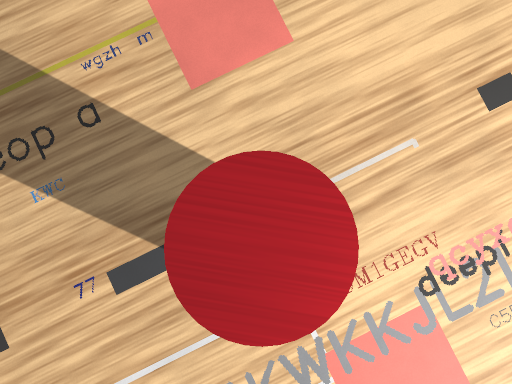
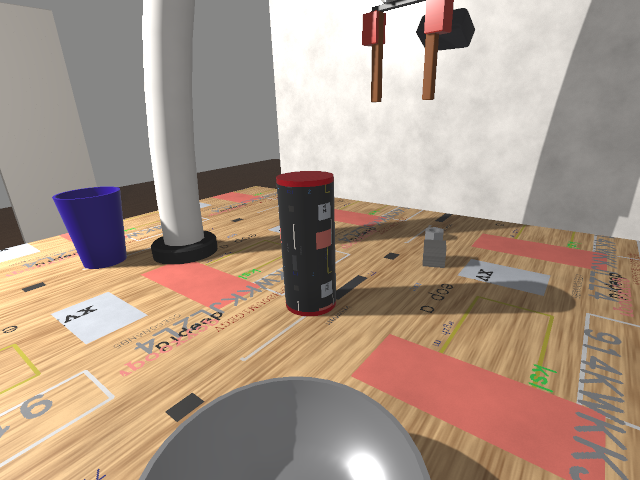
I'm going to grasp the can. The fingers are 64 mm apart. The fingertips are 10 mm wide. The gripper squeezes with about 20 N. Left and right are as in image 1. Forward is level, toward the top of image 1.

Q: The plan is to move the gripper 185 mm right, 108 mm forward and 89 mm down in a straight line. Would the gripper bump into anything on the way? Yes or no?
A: Yes
